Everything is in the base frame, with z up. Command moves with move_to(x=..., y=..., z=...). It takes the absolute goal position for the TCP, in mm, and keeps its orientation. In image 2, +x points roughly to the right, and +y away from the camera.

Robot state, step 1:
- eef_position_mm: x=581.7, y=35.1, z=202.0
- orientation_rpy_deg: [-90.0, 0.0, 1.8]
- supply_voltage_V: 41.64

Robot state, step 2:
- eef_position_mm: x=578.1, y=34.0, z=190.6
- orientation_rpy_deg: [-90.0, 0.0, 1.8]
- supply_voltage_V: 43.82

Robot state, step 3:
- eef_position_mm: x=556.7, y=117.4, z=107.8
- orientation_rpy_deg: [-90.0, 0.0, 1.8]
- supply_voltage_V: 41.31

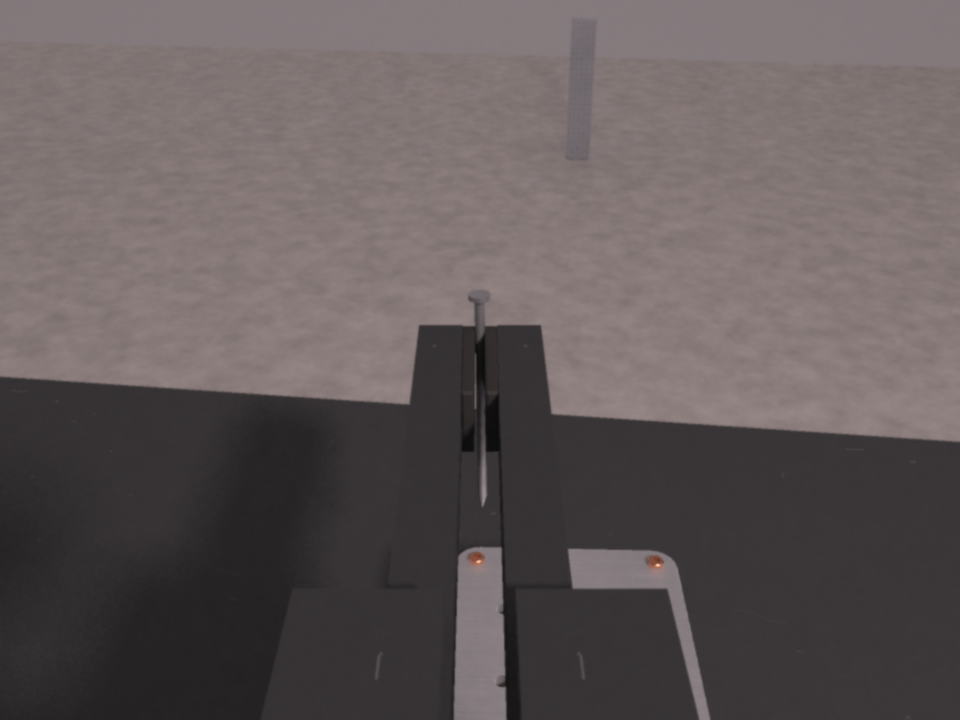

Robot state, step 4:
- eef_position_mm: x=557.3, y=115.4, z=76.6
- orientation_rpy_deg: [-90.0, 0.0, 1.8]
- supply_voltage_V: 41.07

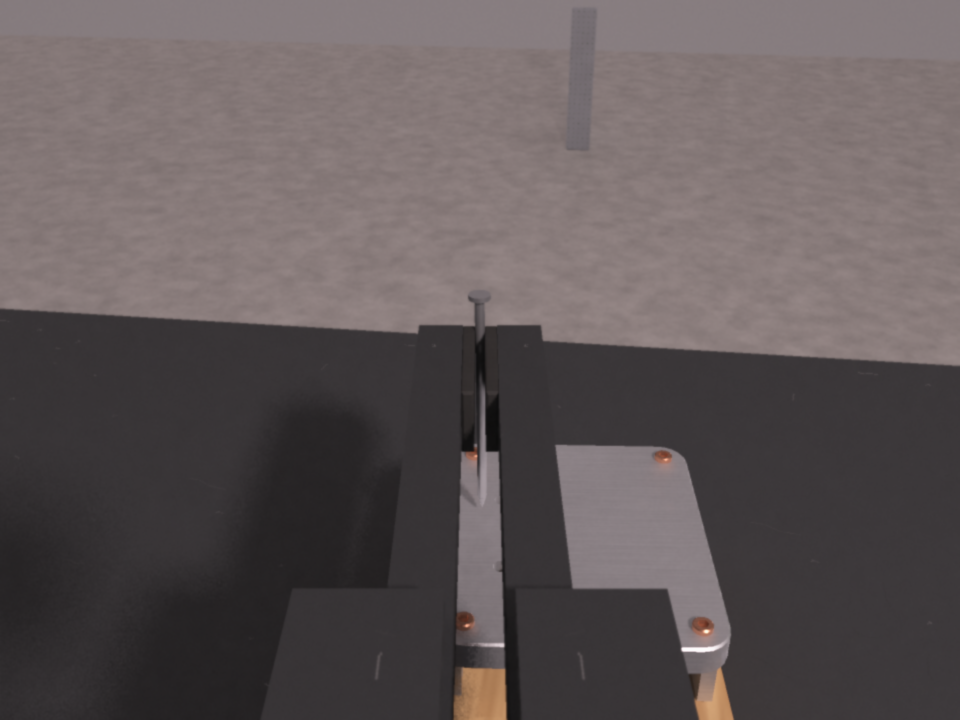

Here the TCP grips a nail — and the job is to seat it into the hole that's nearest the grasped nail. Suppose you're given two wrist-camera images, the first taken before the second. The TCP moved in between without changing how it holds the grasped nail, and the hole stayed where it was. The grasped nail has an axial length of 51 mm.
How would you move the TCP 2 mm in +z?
move_to(x=557.3, y=115.4, z=78.6)
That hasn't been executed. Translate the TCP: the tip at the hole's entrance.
move_to(x=561.7, y=120.6, z=74.5)
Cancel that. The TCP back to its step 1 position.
move_to(x=581.7, y=35.1, z=202.0)
